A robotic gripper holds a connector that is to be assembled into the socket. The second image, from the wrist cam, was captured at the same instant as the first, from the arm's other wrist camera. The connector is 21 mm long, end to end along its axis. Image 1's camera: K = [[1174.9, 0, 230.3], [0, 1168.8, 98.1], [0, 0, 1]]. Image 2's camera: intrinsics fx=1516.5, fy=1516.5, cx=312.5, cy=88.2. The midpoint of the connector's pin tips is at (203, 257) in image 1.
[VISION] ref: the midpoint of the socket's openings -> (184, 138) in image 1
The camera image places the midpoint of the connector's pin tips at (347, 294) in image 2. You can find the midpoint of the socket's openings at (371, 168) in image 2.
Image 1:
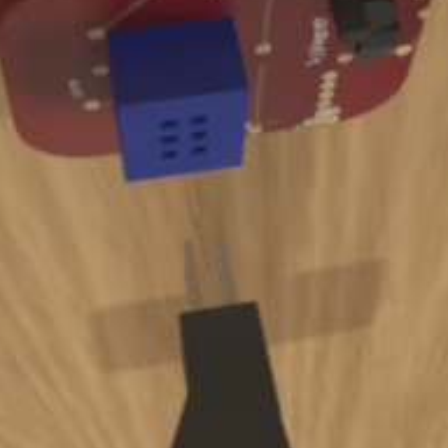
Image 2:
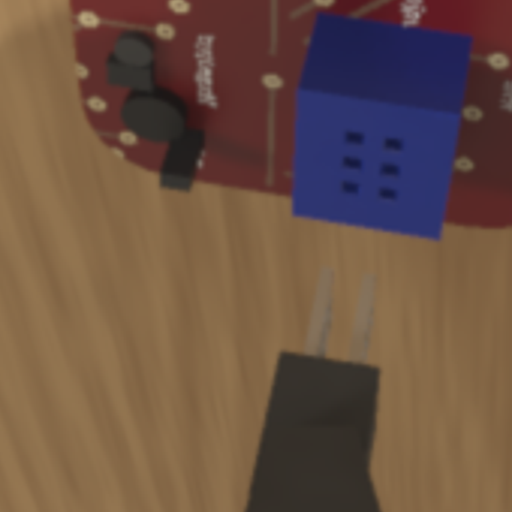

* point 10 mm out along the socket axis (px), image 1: (198, 215)
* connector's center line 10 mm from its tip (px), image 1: (219, 340)
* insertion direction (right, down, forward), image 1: [-0.18, -0.84, 0.51]
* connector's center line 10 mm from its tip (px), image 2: (327, 402)
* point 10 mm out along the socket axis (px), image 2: (353, 254)
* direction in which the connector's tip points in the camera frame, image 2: [0.18, -0.78, 0.60]
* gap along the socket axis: 14.8 mm
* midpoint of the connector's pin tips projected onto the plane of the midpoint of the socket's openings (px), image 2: (374, 163)
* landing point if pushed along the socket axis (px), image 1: (182, 141)
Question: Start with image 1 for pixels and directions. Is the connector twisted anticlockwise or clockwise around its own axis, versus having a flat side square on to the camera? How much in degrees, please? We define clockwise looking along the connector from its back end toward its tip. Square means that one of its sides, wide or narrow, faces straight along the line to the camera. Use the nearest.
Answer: clockwise, 4°
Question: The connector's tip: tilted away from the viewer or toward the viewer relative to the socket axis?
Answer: away
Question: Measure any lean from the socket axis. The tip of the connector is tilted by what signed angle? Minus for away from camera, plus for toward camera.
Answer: -6°
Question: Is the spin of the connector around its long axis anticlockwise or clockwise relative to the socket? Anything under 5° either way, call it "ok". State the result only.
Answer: ok
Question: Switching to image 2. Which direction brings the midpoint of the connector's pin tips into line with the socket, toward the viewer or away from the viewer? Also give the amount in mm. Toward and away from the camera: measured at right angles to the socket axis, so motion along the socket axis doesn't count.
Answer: away, 0.7 mm
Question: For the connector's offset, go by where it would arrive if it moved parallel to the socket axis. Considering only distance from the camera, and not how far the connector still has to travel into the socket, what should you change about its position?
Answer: Move it farther from the camera
